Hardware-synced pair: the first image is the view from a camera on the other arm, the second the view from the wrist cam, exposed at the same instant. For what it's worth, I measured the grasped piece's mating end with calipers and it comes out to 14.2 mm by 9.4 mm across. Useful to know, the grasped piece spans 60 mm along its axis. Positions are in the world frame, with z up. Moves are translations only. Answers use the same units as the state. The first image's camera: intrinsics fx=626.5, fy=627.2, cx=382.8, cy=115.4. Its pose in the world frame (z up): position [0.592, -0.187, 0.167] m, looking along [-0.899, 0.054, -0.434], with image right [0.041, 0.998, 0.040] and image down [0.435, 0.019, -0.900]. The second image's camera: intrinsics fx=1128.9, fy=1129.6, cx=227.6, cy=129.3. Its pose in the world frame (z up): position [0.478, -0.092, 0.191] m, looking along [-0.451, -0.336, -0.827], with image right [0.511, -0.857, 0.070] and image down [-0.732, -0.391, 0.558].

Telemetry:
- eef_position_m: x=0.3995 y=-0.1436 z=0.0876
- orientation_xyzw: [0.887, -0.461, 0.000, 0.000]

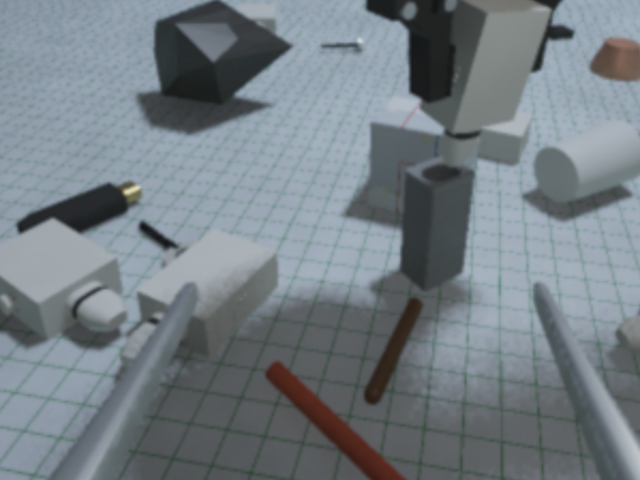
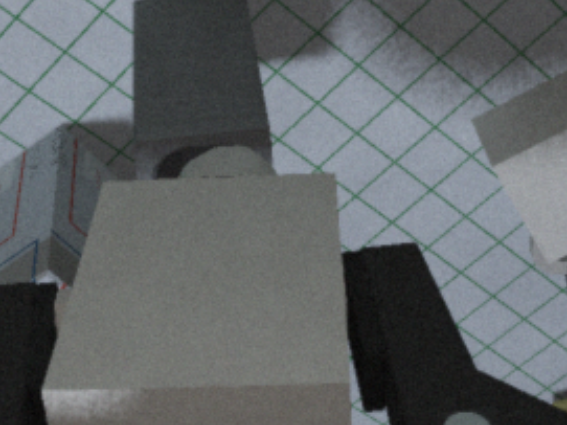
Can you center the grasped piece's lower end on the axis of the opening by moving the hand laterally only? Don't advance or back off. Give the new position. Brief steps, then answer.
Now at x=0.3995 y=-0.1436 z=0.0876
Move by x=-0.0101 y=-0.0023 z=0.0000
x: 0.3995 - 0.0101 = 0.3894
y: -0.1436 - 0.0023 = -0.1459
z: 0.0876 + 0.0000 = 0.0876
=> x=0.3894 y=-0.1459 z=0.0876

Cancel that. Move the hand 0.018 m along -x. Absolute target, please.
x=0.3815 y=-0.1436 z=0.0876
